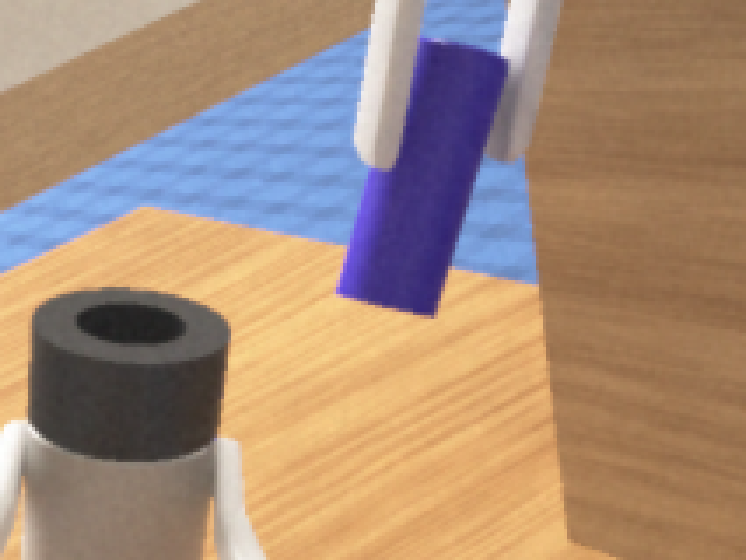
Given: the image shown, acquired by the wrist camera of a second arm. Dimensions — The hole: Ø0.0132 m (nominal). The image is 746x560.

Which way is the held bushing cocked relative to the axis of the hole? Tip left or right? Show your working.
Tip at [385, 305]
20 mm back along its center line: [436, 125]
If it were straight, that would be at [417, 127]
The difference has a component of 23.1 px right
At about 9.33 px/mm, that's 23.1 / 9.33 = 2.5 mm
Its rear end leans asin(2.5 / 20) = 7° that way, so its tip points left
Final answer: Left
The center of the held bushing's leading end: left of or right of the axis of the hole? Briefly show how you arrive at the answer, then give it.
Tip at [385, 305], hole at [130, 323]
Gap along the axis ≈ 4.4 mm
Pushed straight in, it lands at [378, 341]
Its miss has a component of 247.9 px right
Scale that way ≈ 8.6 px/mm
Offset = 247.9 / 8.6 = 28.8 mm
Final answer: Right
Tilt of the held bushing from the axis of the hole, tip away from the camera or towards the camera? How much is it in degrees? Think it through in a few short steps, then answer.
If it were straight, the held bushing would be seen about 70° from end-on
It's seen about 88° from end-on
Its rear end leans 88 - 70 = 18° away from the camera, so its tip points towards the camera
Final answer: Towards, 18°
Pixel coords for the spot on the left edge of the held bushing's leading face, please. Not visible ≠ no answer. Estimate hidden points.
[335, 293]
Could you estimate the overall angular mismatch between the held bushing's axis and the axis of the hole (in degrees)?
18°
